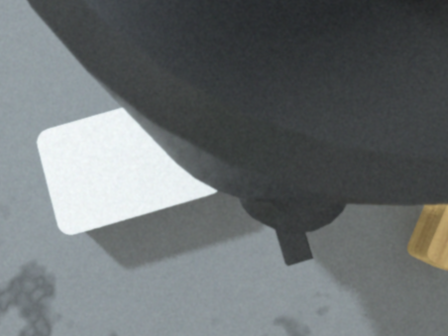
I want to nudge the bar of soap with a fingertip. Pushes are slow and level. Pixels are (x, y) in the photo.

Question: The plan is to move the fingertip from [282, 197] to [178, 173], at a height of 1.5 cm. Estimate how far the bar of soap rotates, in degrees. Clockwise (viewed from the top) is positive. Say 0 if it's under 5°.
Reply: 0

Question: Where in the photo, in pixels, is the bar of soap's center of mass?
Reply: [134, 163]

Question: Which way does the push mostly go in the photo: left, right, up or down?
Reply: left
